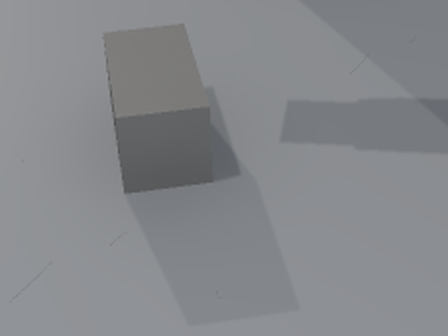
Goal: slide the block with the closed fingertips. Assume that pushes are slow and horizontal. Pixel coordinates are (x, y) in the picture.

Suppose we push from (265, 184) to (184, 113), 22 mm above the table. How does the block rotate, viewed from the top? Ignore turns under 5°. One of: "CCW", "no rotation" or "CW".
no rotation
